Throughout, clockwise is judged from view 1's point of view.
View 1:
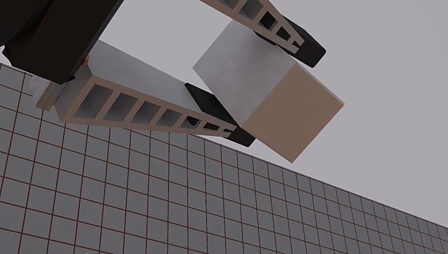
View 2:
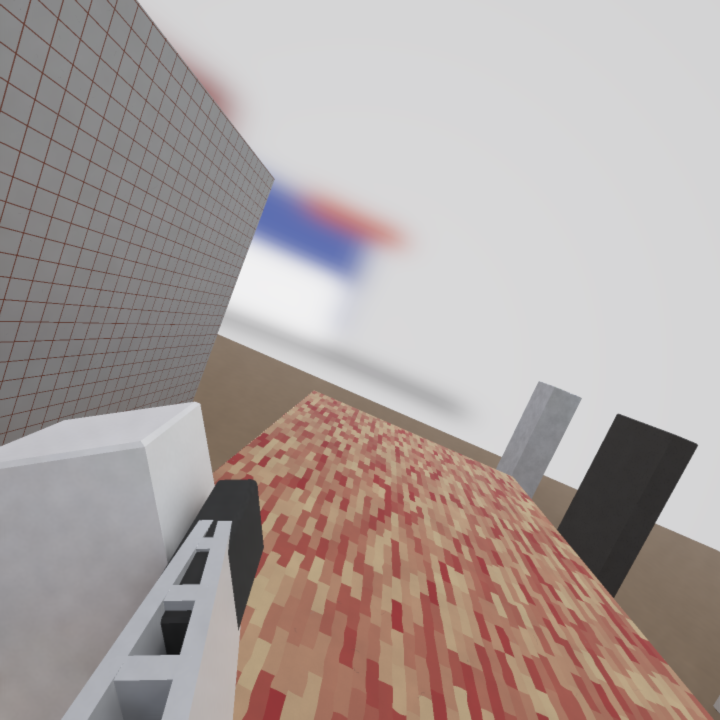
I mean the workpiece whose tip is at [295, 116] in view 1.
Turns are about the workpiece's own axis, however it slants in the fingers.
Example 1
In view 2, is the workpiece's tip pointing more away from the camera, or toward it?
Away
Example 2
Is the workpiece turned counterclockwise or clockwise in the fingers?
Clockwise
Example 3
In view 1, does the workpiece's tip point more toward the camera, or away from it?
Toward
